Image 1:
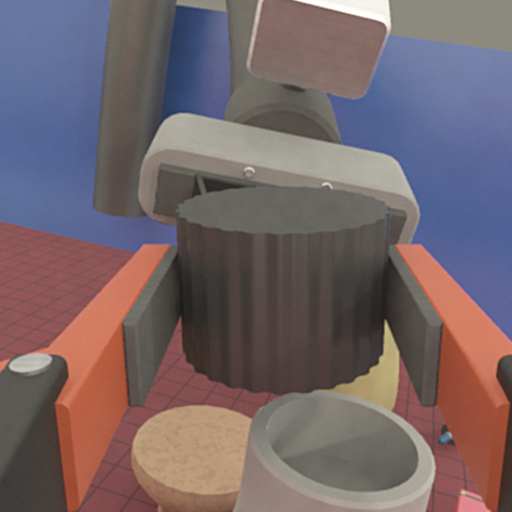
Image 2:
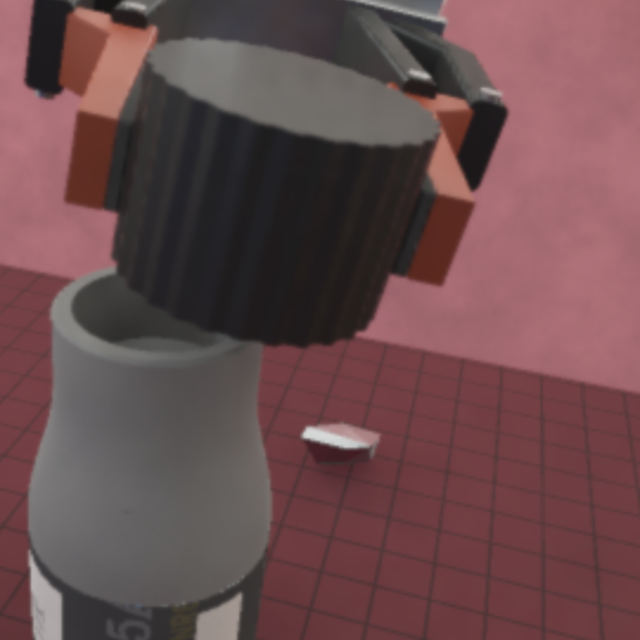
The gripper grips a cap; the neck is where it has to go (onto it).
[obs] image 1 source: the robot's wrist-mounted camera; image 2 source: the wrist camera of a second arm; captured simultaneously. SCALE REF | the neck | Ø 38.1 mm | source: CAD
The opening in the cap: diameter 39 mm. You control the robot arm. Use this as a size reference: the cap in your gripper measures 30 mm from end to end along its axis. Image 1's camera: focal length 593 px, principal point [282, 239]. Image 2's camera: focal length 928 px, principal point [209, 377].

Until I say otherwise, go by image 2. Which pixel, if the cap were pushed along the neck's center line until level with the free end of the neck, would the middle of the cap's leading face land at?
[237, 348]
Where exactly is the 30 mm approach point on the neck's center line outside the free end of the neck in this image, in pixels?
[166, 142]
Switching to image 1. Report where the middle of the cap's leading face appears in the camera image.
[283, 342]
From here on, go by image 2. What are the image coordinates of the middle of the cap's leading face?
[244, 274]
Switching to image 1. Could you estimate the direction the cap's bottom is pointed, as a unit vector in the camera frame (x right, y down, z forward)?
[0.00, 0.96, 0.27]
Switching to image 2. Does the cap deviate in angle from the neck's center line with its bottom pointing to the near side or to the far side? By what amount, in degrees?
0°
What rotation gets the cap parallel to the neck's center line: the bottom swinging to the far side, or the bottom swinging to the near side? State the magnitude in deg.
0°
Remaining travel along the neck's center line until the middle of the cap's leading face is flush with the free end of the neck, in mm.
14 mm
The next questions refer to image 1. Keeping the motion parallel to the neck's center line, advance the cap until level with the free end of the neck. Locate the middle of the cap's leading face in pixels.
[273, 397]
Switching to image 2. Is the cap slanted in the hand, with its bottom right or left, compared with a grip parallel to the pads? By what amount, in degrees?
0°
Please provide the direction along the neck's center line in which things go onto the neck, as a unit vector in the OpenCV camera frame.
[-0.07, 0.84, 0.53]
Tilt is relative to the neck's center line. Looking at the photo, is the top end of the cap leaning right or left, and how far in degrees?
Right, 9°
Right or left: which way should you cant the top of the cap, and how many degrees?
Left, 9 degrees
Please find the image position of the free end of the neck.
[159, 307]
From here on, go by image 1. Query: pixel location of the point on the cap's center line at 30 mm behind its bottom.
[283, 206]
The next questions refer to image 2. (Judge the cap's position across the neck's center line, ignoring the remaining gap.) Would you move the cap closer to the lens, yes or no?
No
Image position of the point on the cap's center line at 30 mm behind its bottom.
[294, 88]
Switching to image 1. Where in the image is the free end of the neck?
[342, 438]
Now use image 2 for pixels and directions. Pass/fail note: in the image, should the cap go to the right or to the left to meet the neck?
To the left
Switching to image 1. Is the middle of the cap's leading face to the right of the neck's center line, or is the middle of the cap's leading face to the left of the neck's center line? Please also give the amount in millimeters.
left, 16 mm
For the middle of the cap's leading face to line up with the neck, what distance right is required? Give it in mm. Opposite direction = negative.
16
